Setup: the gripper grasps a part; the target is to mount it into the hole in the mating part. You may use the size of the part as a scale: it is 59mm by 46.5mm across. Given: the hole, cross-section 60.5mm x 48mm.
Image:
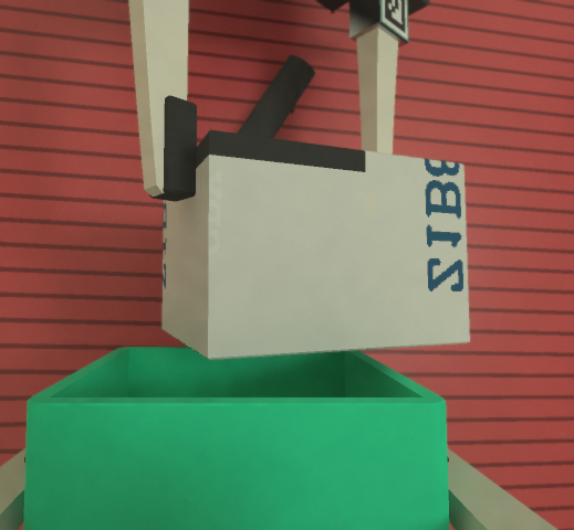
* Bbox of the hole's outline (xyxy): [49, 348, 423, 397]
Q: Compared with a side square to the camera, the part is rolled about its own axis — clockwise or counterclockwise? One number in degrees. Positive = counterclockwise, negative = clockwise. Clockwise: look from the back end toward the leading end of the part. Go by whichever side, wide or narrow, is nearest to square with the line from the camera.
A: 28
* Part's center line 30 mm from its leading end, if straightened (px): (296, 215)
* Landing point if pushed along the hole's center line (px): (297, 357)
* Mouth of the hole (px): (236, 366)
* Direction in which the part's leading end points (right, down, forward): [0.00, 1.00, -0.06]
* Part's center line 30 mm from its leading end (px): (296, 215)
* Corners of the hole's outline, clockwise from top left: (49, 397), (128, 348), (344, 348), (423, 397)
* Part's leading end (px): (297, 335)
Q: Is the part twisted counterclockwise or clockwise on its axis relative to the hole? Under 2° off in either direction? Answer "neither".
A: Counterclockwise
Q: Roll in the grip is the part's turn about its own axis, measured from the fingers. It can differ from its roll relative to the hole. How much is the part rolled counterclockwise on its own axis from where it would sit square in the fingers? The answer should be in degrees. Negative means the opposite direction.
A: -19
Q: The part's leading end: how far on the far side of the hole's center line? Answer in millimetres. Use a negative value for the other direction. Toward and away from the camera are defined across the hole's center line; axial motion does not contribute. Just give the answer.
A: 11.0
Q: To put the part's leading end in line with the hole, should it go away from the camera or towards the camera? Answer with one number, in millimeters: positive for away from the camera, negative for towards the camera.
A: -11.0
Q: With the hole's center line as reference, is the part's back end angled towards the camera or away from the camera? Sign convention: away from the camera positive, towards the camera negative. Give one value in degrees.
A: 0
